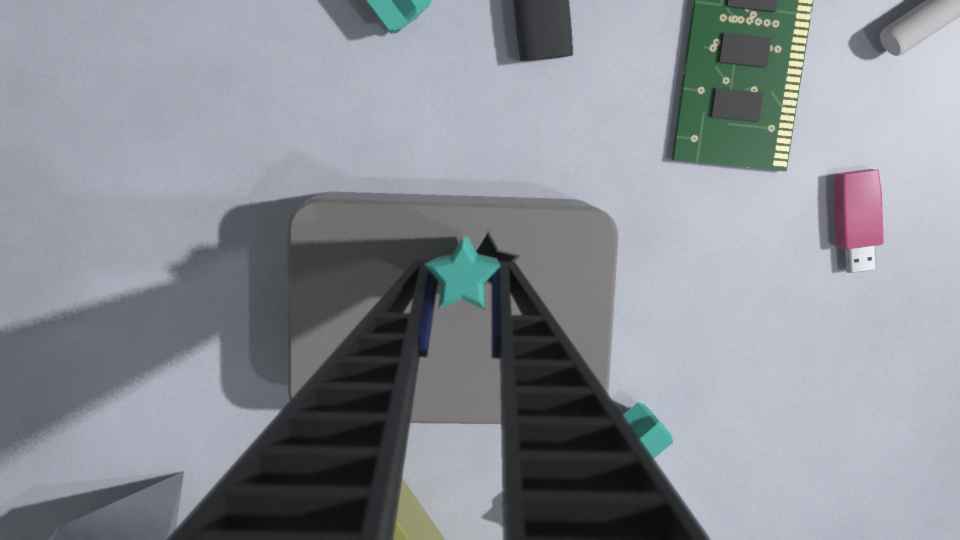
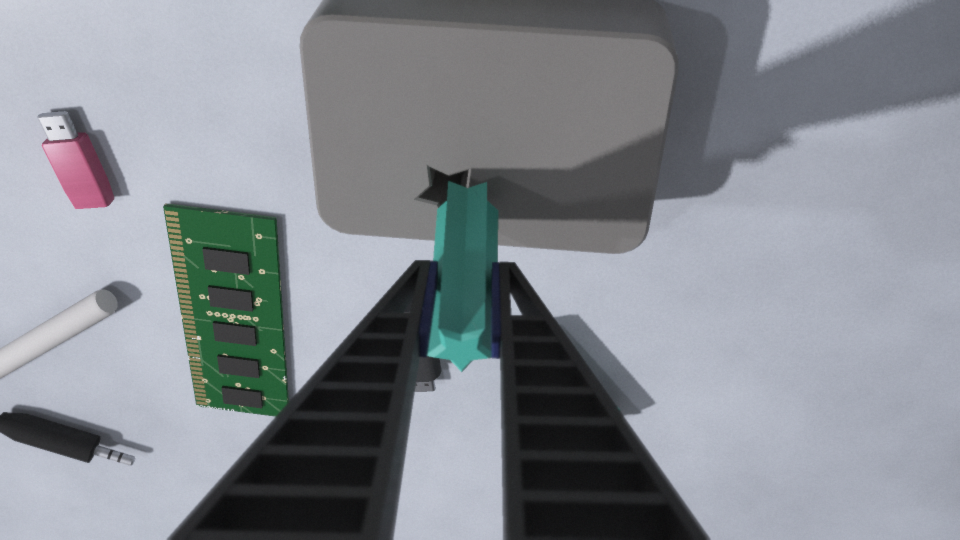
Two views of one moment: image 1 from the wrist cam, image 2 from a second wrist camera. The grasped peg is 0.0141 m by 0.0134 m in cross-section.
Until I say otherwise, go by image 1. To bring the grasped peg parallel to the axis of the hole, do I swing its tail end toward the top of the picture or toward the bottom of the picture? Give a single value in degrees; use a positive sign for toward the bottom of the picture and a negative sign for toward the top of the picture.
7.2
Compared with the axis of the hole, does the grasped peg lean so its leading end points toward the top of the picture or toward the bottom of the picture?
down
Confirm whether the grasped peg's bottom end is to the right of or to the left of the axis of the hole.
left
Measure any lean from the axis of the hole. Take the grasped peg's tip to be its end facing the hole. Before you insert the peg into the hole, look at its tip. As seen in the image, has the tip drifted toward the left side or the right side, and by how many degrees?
The right side, 3.8 degrees
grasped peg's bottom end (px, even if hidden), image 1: (467, 267)
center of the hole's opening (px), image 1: (486, 265)
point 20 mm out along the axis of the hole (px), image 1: (492, 280)
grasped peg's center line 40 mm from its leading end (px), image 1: (462, 275)
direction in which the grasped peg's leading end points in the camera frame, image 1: [0.00, -0.04, 1.00]
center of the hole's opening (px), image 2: (448, 192)
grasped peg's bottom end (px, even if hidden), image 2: (467, 199)
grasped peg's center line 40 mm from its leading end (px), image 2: (462, 330)
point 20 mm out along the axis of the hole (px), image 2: (438, 242)
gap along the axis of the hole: 2.7 mm
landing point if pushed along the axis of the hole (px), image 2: (469, 193)
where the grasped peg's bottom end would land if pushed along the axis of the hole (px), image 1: (466, 265)
